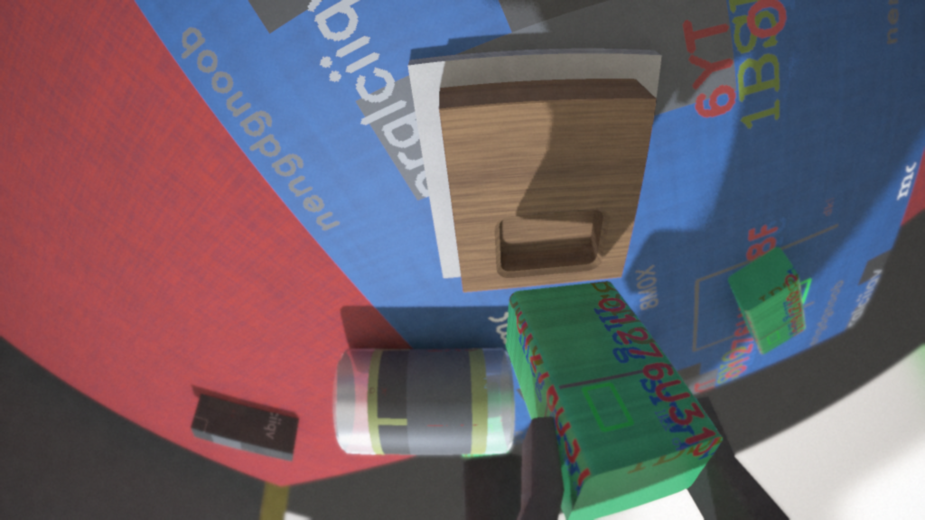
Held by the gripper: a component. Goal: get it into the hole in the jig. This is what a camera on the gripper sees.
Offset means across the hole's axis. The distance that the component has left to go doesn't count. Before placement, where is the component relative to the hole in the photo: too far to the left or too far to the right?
It's too far to the left.
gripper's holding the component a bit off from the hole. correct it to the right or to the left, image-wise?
to the right
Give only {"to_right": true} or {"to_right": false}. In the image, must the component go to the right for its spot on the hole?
{"to_right": true}
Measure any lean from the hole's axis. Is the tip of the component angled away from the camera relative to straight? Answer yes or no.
yes
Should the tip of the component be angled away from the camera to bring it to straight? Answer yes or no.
no
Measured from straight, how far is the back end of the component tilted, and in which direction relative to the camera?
10.4°, toward the camera
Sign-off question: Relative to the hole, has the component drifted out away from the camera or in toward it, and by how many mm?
Out away from the camera, 8.0 mm
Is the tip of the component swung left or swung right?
It's swung left.
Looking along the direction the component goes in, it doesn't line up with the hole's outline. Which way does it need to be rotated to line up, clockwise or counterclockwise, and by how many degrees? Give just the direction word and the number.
counterclockwise 5.8
